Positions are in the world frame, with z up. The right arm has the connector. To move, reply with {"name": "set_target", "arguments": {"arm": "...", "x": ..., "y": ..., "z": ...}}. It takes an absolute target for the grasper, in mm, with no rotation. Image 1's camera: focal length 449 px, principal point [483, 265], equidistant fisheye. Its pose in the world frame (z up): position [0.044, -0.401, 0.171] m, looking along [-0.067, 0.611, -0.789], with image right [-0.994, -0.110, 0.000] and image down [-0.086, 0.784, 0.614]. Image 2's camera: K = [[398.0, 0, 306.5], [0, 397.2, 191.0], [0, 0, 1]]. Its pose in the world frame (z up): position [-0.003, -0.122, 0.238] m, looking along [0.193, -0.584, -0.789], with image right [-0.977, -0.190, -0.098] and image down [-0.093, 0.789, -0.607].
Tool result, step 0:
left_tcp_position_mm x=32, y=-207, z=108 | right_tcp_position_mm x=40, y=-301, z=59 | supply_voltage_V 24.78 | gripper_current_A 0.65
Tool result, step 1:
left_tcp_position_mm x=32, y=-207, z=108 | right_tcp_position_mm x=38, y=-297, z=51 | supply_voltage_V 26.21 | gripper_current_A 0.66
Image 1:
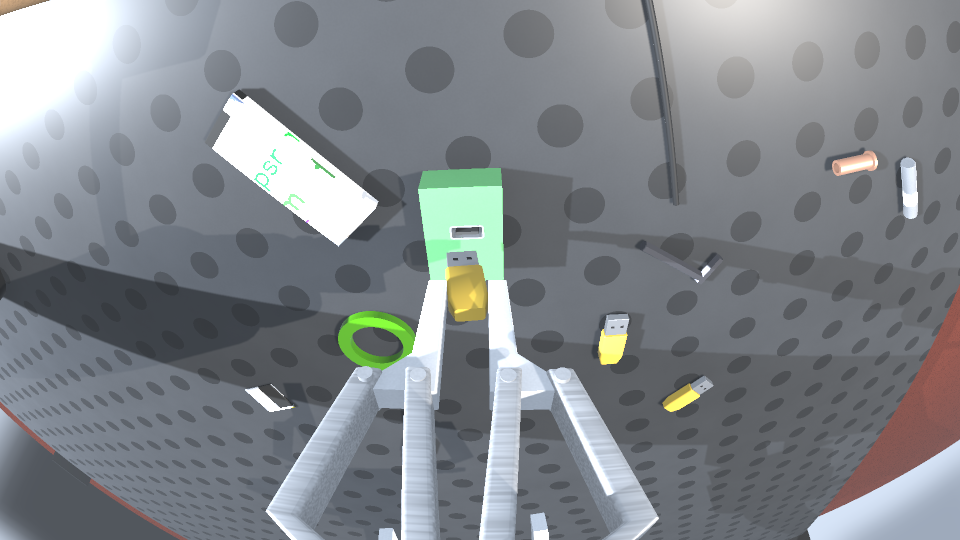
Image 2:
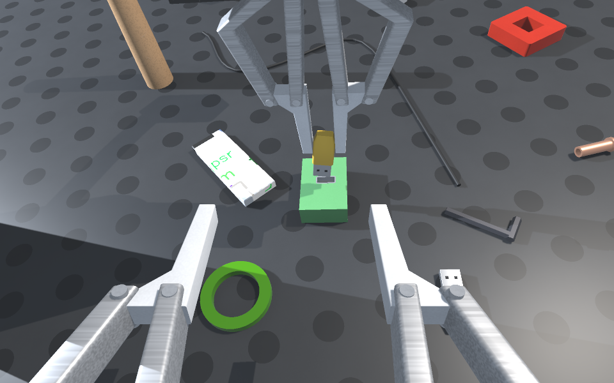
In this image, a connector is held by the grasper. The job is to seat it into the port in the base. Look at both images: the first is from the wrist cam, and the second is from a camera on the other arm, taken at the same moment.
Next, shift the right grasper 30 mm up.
{"name": "set_target", "arguments": {"arm": "right", "x": 38, "y": -297, "z": 81}}
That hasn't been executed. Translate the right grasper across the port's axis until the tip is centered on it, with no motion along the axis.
{"name": "set_target", "arguments": {"arm": "right", "x": 37, "y": -301, "z": 51}}
